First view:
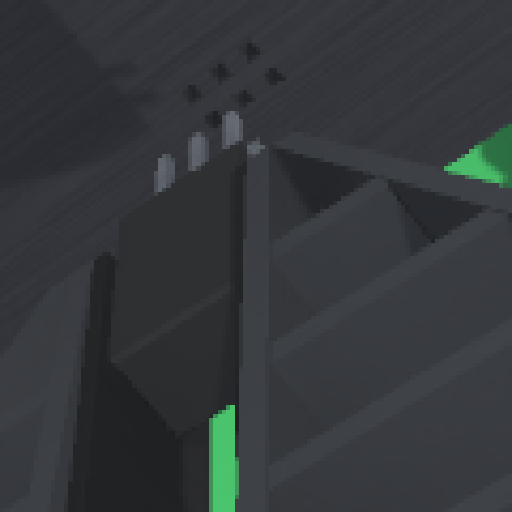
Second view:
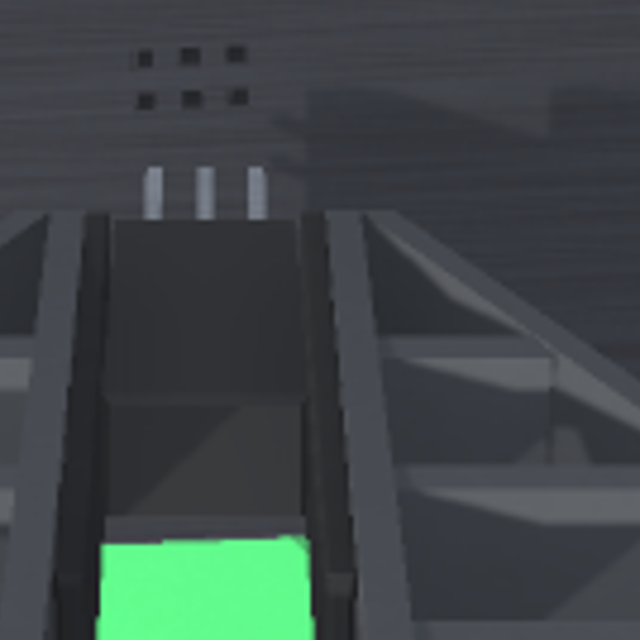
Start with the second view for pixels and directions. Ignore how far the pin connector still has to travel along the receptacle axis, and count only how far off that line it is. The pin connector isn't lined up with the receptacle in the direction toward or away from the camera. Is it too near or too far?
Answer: Too far

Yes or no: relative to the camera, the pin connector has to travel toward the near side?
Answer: Yes

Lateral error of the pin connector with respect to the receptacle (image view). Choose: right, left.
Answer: Right

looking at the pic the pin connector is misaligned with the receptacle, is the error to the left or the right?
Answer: to the right

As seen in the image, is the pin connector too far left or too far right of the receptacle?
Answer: Too far right
